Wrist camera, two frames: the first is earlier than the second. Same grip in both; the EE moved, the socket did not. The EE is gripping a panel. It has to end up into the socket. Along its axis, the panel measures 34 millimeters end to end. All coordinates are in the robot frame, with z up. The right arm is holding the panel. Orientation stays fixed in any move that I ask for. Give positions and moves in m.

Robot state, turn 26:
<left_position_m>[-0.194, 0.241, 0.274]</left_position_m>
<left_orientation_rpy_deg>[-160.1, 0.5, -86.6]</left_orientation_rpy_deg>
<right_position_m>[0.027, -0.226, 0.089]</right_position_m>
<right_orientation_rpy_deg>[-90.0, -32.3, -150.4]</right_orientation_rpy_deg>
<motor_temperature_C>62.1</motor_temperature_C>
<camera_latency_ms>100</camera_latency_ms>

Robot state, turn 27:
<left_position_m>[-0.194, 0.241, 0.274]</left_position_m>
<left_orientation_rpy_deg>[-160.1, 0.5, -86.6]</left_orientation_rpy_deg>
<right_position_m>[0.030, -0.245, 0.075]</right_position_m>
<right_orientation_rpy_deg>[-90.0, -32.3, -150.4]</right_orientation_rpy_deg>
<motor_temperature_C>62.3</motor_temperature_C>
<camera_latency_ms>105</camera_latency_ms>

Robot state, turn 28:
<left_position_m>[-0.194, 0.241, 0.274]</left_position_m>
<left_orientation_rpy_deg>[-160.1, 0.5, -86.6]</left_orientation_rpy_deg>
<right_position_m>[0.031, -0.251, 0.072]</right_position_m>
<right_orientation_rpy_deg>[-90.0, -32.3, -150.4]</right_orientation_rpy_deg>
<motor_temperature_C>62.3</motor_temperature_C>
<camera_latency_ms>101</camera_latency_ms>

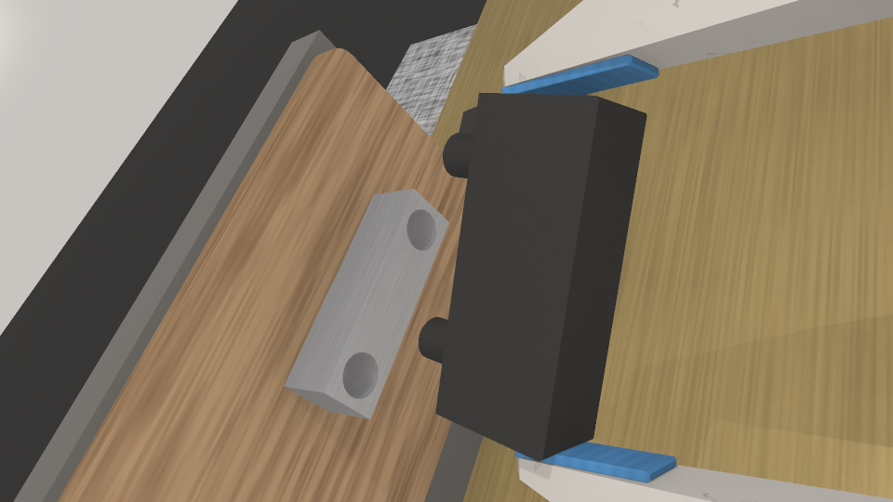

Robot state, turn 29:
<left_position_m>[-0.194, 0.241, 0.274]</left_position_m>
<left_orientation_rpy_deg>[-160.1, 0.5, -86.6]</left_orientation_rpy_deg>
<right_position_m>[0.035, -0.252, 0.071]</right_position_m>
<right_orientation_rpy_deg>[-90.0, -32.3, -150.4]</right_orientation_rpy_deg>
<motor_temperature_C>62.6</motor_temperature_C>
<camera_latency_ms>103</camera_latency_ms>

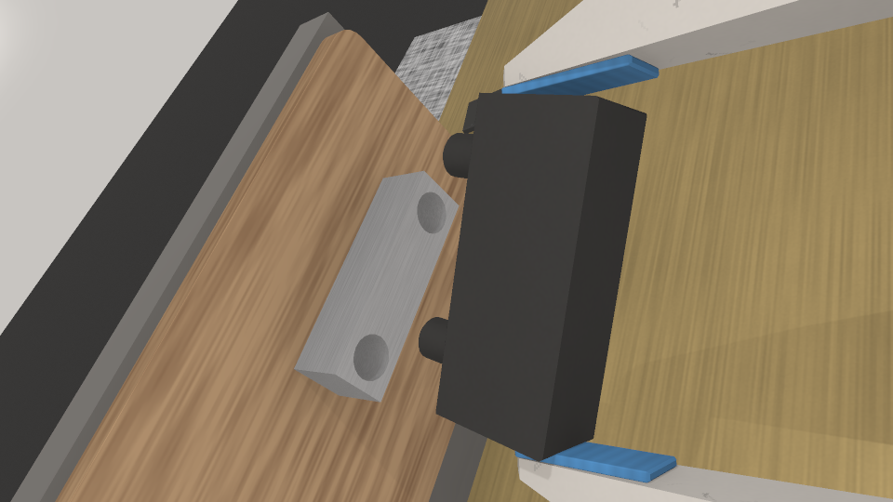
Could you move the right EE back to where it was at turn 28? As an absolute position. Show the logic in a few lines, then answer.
Now at [0.035, -0.252, 0.071]
Move by [-0.004, 0.001, 0.001]
x: 0.035 - 0.004 = 0.031
y: -0.252 + 0.001 = -0.251
z: 0.071 + 0.001 = 0.072
So: [0.031, -0.251, 0.072]
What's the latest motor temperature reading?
62.6 C
